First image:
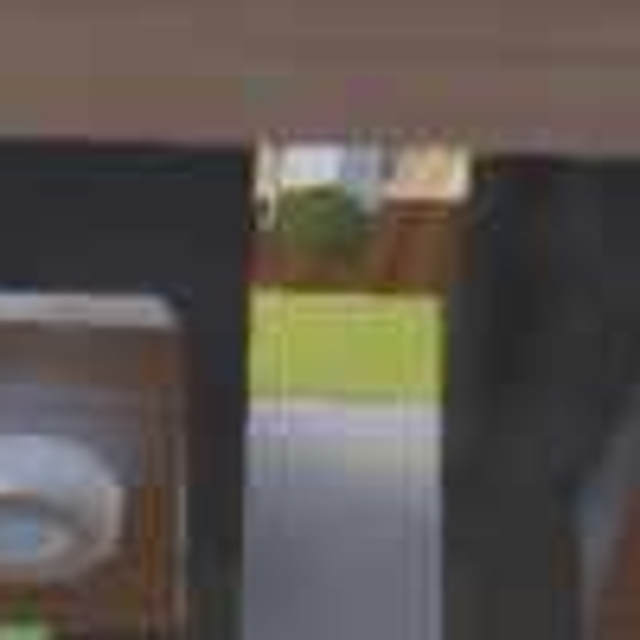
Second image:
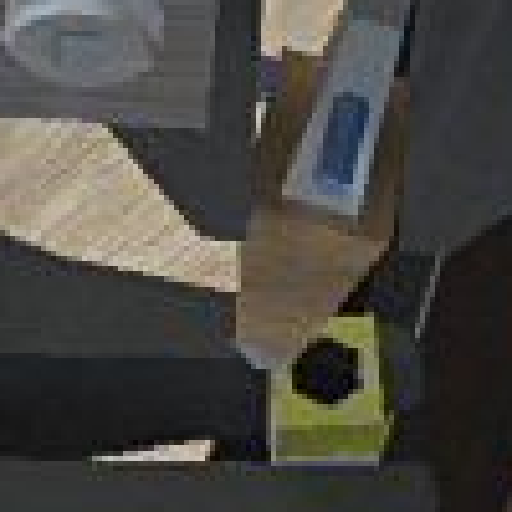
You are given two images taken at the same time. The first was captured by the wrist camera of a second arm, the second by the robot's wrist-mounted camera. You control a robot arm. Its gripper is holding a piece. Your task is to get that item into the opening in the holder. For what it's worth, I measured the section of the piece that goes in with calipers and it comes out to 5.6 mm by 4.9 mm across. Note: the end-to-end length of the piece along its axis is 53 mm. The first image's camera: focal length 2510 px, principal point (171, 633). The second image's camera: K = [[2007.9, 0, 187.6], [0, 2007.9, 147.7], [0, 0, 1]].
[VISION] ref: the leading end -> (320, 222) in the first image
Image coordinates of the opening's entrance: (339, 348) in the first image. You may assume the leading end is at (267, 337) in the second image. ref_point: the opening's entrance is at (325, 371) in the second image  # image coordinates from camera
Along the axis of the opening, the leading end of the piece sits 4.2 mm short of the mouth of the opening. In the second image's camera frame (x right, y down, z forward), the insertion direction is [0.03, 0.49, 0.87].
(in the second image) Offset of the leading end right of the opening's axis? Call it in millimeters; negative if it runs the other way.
-4.5
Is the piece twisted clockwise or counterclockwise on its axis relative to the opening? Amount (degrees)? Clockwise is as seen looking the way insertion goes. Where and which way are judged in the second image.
Clockwise, 17.0°
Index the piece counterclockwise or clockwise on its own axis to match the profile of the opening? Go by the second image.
Counterclockwise
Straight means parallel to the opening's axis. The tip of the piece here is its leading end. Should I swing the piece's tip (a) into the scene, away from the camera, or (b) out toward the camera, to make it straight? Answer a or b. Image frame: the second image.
b
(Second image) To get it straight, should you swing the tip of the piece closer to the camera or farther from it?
closer
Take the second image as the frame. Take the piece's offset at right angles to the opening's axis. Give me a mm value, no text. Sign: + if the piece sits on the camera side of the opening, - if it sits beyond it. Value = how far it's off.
-0.8
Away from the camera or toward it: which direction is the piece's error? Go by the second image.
Away from the camera.
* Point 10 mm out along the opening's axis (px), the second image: (329, 316)
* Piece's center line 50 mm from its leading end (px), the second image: (377, 17)
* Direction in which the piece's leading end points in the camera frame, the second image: [-0.08, 0.42, 0.90]
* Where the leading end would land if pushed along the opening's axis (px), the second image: (267, 359)
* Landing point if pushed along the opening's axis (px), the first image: (318, 289)
